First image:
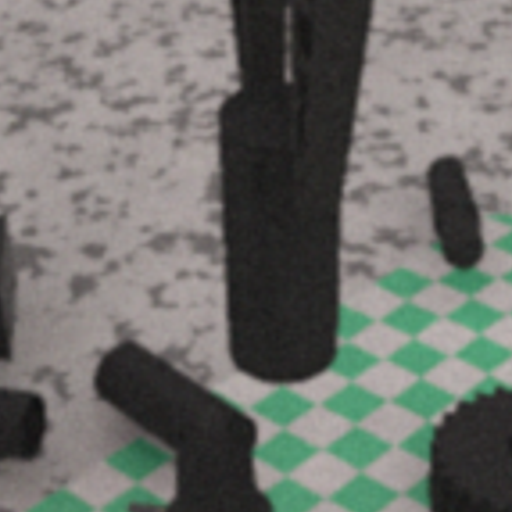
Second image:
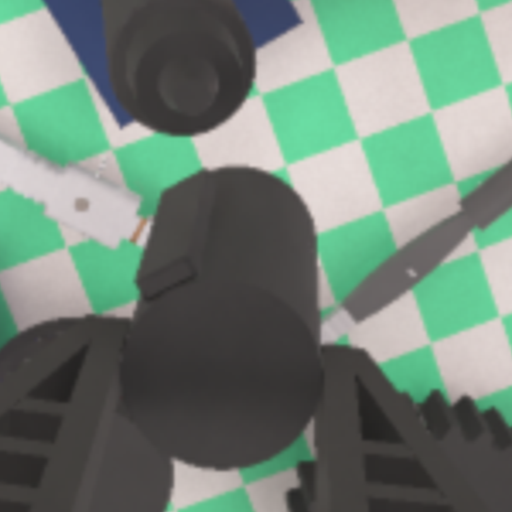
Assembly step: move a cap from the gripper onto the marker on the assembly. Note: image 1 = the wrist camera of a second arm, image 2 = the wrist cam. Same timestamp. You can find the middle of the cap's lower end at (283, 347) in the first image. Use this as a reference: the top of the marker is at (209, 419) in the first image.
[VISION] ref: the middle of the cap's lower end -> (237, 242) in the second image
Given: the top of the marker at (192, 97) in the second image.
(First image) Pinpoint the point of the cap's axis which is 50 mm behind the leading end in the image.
(280, 118)
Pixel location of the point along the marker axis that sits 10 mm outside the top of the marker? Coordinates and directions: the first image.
(205, 374)
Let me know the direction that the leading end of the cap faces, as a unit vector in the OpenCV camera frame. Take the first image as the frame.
[0.01, 0.72, 0.70]
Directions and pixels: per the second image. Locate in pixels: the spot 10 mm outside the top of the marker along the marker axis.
(197, 114)
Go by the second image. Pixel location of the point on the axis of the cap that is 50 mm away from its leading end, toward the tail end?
(221, 373)
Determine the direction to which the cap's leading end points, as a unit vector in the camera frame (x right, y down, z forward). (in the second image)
[0.03, -0.19, 0.98]
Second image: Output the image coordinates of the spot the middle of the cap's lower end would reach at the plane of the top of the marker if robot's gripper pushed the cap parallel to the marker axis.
(233, 229)
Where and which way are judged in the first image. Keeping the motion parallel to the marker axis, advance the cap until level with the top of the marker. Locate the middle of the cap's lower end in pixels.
(284, 374)
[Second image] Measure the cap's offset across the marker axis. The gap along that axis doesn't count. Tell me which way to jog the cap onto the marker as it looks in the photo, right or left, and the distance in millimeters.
Left, 5.2 millimeters
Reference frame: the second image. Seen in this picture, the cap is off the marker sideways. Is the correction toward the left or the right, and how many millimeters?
Toward the left, 5.2 mm
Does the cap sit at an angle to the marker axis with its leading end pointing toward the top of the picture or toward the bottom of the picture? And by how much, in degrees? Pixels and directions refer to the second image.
Down, 1°
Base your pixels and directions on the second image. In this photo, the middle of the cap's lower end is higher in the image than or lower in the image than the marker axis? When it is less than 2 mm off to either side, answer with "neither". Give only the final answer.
Lower
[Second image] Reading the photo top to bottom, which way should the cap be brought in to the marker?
Toward the top
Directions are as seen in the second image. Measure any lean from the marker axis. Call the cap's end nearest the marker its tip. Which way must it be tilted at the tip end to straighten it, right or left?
left
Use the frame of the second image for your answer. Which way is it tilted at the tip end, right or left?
right
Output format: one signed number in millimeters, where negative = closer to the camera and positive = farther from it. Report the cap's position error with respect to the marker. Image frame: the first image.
11.7
